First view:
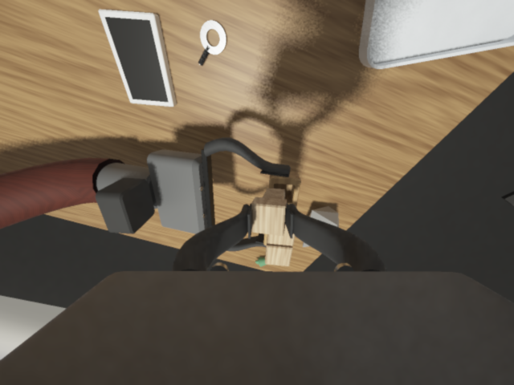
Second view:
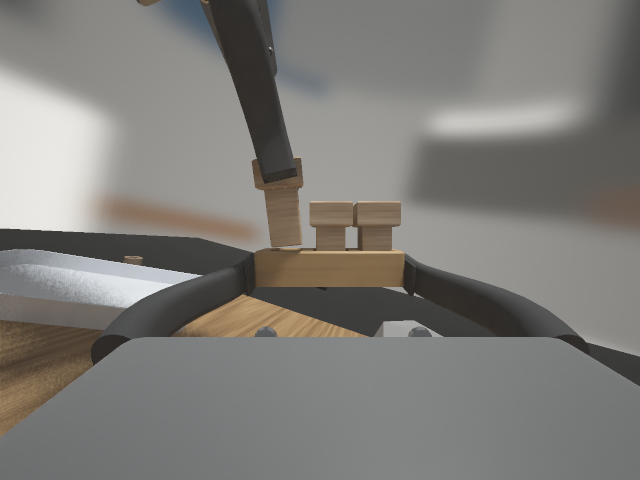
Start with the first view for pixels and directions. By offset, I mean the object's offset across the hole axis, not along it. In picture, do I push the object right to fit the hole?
Yes

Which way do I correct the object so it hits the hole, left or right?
right

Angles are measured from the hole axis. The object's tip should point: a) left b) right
a

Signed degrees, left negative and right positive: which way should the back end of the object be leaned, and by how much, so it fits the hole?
+8°

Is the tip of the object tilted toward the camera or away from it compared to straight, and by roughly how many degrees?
Away from the camera, 6°
